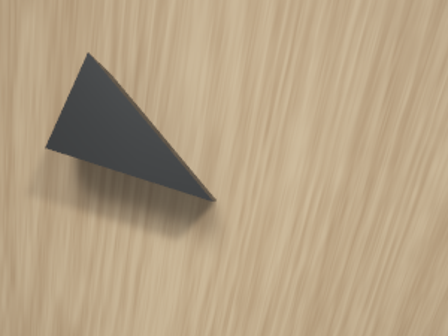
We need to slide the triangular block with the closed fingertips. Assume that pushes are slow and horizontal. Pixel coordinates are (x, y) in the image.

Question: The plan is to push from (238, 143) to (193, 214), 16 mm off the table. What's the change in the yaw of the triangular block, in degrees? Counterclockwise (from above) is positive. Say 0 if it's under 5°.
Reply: -23
